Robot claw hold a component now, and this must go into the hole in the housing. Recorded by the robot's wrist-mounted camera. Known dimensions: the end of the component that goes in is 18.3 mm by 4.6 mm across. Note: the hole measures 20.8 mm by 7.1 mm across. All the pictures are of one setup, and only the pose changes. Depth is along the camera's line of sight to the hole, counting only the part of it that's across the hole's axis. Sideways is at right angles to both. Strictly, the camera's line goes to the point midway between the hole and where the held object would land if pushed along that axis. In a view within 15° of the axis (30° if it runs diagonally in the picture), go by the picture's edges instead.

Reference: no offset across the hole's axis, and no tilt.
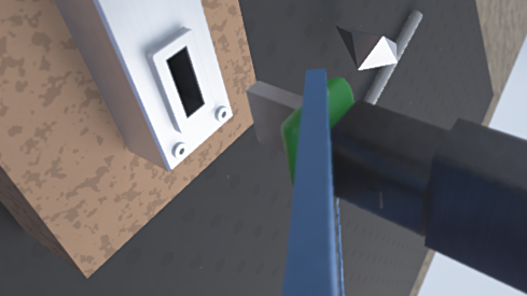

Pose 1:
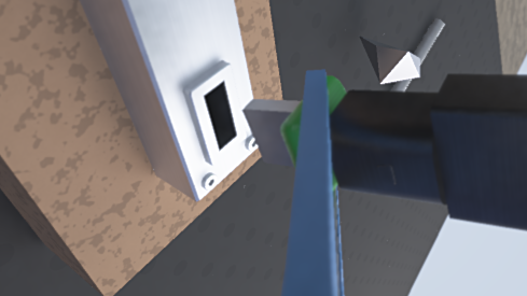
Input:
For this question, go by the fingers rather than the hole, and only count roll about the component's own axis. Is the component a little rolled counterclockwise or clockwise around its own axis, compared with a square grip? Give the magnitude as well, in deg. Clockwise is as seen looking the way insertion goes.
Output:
2.6° clockwise
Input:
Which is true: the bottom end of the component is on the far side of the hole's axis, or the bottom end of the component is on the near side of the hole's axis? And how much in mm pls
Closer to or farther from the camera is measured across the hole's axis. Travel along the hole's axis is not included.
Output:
1.5 mm to the near side
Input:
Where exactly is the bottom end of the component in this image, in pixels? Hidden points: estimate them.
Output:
(257, 131)

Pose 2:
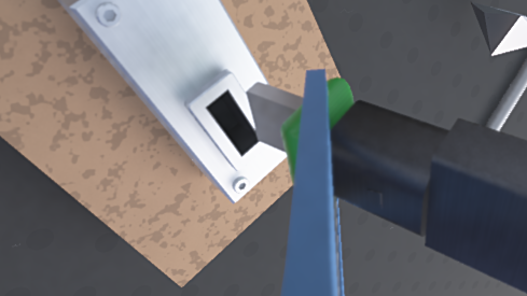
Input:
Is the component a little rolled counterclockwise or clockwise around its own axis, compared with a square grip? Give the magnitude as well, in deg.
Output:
1.0° counterclockwise
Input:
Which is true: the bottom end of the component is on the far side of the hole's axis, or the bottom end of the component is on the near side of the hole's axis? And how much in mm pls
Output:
4.4 mm to the near side
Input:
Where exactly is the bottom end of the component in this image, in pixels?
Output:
(257, 111)

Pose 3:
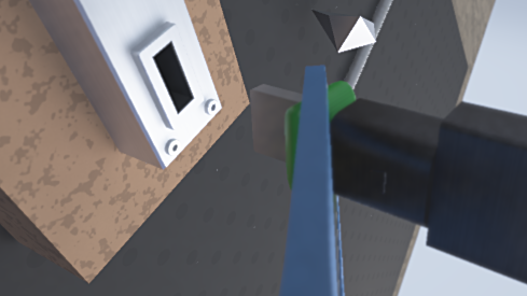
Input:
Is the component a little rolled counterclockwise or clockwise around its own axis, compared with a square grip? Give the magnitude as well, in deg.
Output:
16.5° clockwise
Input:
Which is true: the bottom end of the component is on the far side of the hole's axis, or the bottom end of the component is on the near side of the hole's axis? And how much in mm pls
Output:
2.4 mm to the far side
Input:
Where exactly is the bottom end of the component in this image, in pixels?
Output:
(257, 117)

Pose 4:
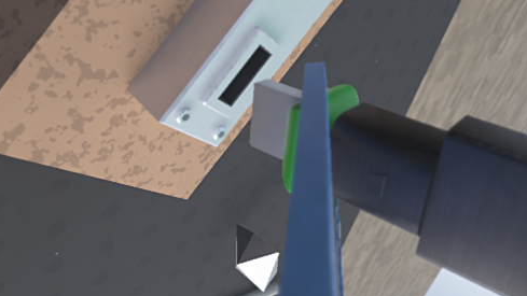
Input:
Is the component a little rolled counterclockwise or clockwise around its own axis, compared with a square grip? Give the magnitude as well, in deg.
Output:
22.1° clockwise
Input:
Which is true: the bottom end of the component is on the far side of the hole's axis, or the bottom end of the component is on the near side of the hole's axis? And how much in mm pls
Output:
16.4 mm to the near side
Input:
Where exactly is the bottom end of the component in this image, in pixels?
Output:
(257, 111)

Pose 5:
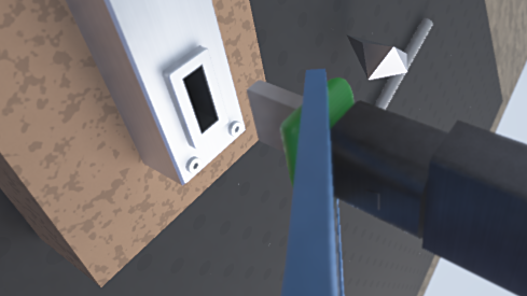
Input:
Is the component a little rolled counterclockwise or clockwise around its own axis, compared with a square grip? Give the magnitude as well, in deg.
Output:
0.0°
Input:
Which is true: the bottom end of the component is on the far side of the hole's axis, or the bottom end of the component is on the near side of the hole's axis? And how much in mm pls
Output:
4.6 mm to the near side
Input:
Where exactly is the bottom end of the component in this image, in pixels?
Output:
(257, 110)

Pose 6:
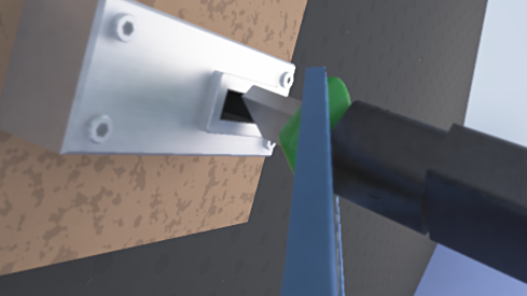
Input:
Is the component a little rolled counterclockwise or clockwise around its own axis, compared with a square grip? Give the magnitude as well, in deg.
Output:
11.3° counterclockwise
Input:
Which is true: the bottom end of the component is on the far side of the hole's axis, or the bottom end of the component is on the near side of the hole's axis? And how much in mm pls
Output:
0.9 mm to the far side
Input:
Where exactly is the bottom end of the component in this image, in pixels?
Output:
(257, 111)
